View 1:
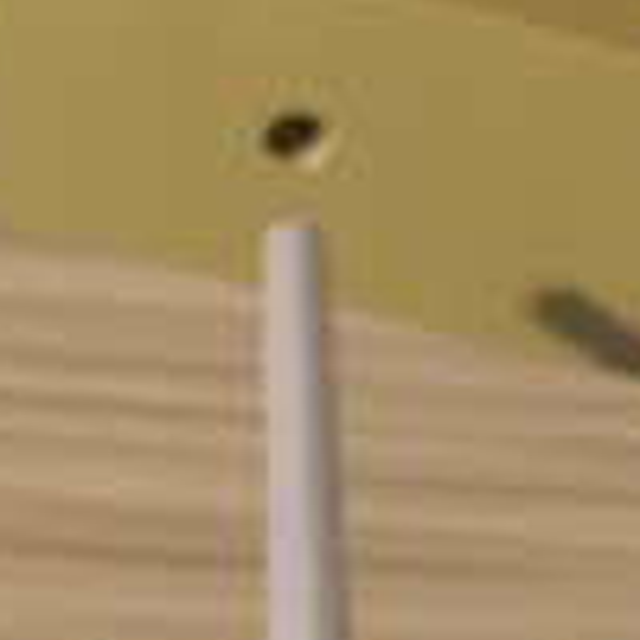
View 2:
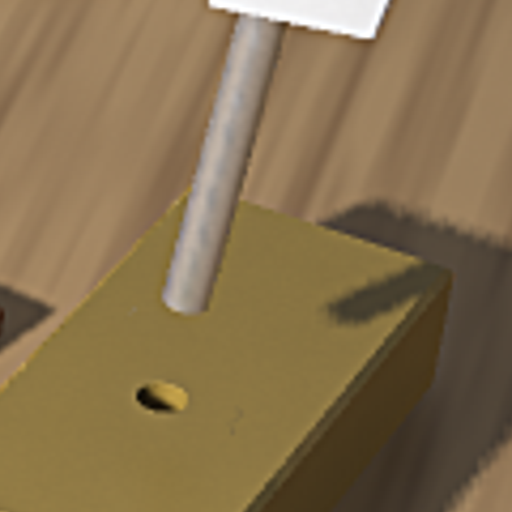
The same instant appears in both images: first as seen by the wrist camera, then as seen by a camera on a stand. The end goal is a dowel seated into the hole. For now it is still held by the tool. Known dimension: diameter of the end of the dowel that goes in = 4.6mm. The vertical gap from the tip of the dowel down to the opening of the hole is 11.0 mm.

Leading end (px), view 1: (297, 241)
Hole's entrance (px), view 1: (297, 139)
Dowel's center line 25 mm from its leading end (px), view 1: (307, 543)
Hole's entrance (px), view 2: (162, 397)
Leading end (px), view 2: (185, 302)
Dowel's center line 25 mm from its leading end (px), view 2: (248, 76)
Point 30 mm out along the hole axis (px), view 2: (202, 128)
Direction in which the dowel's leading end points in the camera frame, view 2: [-0.16, 0.78, 0.60]
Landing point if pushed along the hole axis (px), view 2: (170, 399)
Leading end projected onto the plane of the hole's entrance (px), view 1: (296, 148)
